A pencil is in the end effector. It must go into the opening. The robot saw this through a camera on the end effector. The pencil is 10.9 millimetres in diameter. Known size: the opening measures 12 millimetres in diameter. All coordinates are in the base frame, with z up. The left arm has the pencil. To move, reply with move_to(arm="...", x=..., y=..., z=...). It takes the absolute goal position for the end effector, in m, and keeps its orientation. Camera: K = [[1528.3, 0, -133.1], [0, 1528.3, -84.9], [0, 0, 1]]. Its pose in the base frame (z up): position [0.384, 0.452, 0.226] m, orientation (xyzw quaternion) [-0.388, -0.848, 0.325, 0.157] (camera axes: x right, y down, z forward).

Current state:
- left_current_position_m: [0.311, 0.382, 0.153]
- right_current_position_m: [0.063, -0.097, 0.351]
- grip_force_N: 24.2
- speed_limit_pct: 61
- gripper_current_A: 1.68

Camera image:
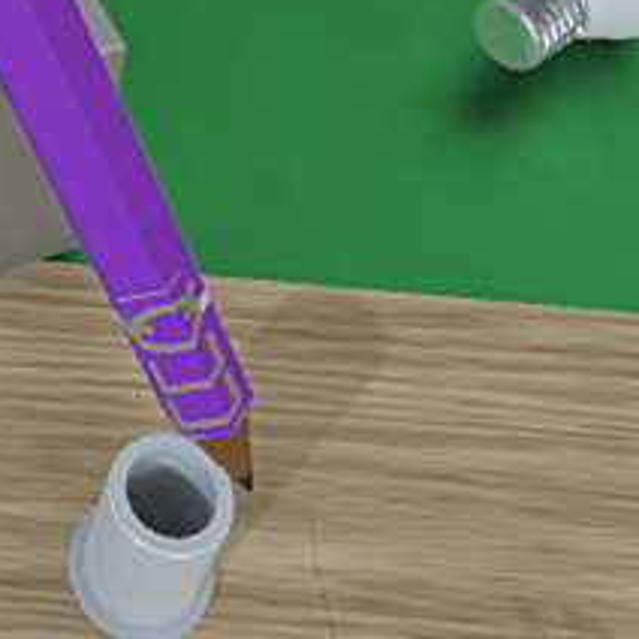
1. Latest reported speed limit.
61%
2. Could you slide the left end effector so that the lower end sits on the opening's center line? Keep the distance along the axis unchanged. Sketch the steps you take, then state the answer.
Now at [0.311, 0.382, 0.153]
Move by [0.002, -0.008, 0.000]
x: 0.311 + 0.002 = 0.313
y: 0.382 - 0.008 = 0.374
z: 0.153 + 0.000 = 0.153
=> move_to(arm="left", x=0.313, y=0.374, z=0.153)
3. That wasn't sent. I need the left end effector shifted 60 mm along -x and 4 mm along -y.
move_to(arm="left", x=0.251, y=0.378, z=0.153)
